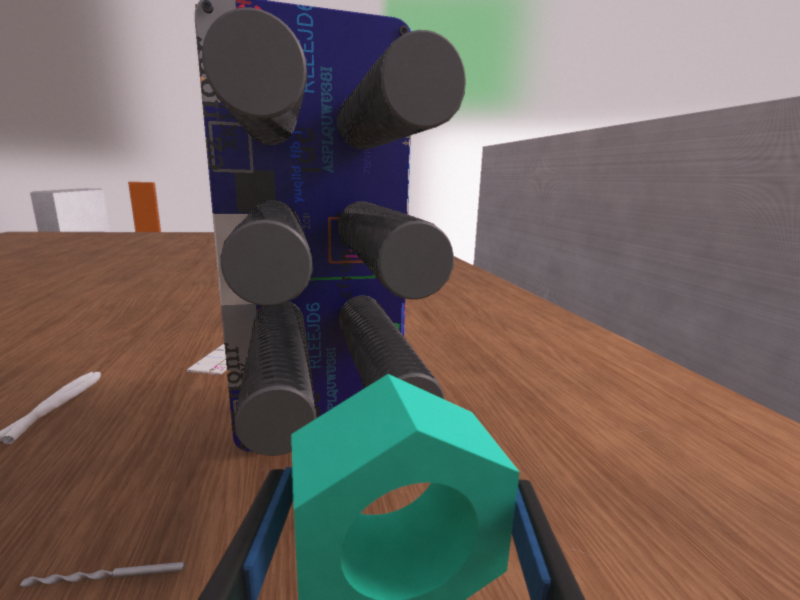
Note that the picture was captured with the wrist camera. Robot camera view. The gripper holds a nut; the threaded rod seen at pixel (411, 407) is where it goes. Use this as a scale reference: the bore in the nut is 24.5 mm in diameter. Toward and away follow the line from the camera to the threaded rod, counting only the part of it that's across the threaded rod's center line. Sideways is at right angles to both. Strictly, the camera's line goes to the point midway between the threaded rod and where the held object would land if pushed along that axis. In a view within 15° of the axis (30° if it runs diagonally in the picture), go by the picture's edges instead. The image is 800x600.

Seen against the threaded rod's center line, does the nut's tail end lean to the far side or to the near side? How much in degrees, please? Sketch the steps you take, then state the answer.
Leading end at (385, 467)
20 mm back along its center line: (411, 541)
If it were straight, that would be at (411, 541)
The difference has a component of 0.0 px to the far side
At about 4.34 px/mm, that's 0.0 / 4.34 = 0.0 mm
Its tail end leans asin(0.0 / 20) = 0° that way
Final answer: 0°
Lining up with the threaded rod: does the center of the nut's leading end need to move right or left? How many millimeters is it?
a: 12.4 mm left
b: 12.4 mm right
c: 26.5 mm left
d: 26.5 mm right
b
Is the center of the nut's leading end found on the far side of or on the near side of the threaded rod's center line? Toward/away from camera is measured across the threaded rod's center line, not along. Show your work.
Leading end at (385, 467), threaded rod at (411, 407)
Gap along the axis ≈ 38.7 mm
Pushed straight on, it lands at (356, 384)
Its miss has a component of 45.0 px to the near side
Scale that way ≈ 2.79 px/mm
Offset = 45.0 / 2.79 = 16.1 mm
Final answer: near side
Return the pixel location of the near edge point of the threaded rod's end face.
(399, 380)
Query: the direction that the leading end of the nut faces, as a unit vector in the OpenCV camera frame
[-0.26, -0.27, 0.93]
